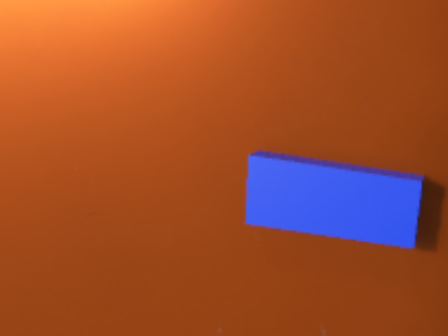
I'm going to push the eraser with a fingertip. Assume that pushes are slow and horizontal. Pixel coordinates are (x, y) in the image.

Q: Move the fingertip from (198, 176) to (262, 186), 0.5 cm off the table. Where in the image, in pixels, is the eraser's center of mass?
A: (335, 199)

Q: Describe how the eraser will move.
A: It slides along with almost no turn.
